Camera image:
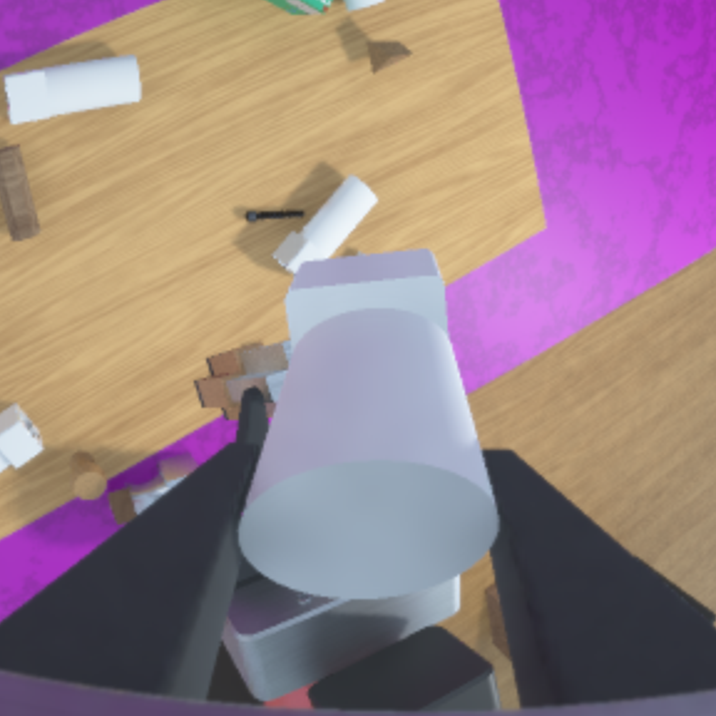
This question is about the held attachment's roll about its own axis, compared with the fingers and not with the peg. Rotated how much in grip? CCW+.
+7°
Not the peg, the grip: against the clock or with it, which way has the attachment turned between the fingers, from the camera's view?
against
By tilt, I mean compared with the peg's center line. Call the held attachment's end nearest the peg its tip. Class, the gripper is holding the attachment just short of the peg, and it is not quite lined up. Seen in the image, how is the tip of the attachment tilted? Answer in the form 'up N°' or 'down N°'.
up 19°
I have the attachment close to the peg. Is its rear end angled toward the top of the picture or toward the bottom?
Bottom
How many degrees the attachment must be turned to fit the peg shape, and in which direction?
8° counterclockwise
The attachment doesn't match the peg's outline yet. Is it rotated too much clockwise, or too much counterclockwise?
It's rotated too much clockwise.
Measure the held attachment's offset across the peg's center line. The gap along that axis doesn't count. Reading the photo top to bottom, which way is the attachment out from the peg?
Toward the top
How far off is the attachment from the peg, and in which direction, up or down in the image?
11.5 mm up
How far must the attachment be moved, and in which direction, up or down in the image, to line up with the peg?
11.5 mm down
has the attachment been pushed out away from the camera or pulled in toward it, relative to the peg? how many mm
pulled in toward the camera, 1.6 mm
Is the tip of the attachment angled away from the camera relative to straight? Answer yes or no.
yes
